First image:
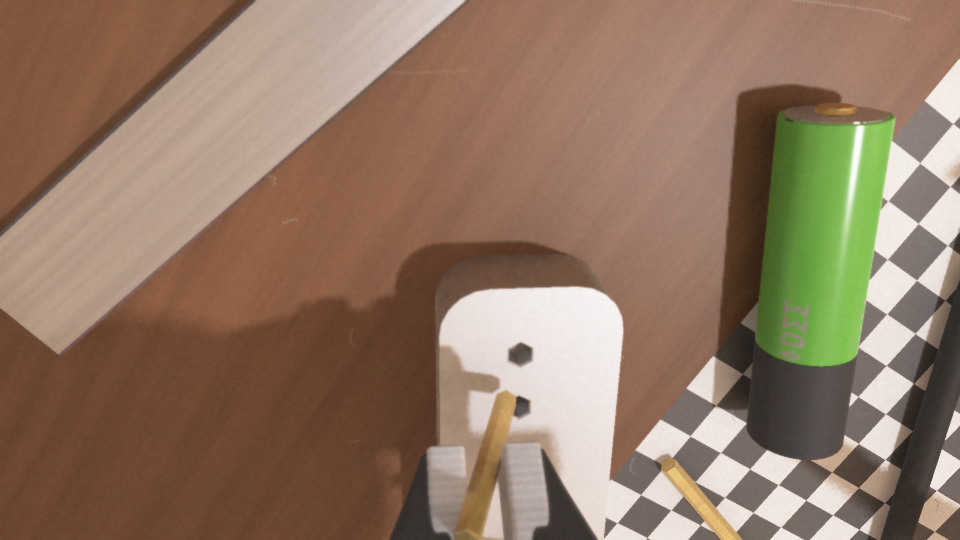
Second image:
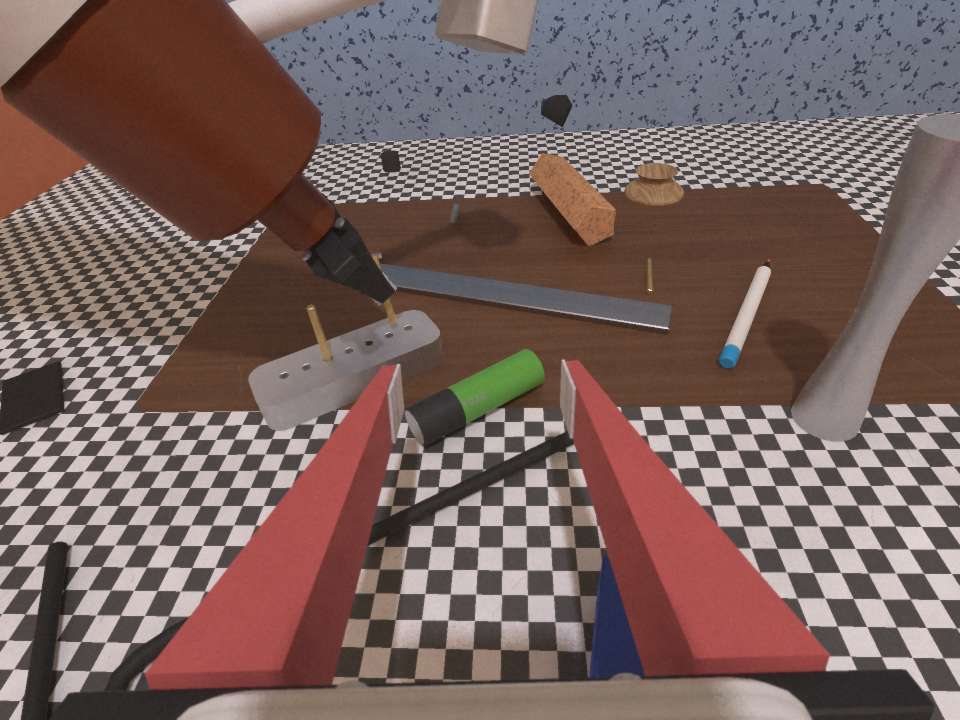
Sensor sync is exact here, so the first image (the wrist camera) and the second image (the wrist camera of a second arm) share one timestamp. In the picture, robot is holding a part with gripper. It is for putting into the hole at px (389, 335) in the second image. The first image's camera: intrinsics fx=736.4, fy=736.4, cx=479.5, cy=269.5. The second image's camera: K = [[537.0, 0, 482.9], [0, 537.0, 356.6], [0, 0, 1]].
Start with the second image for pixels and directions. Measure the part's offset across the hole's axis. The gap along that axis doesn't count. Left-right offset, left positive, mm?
-3.5 mm
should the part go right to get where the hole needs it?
no
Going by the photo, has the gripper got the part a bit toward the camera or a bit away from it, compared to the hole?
A bit away from the camera, 3.9 mm.
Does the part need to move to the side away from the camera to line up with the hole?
No
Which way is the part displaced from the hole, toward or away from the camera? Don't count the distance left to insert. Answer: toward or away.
away
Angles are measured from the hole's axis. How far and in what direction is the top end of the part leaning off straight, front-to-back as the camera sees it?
15° away from the camera
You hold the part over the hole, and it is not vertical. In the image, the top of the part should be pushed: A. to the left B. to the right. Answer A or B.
B
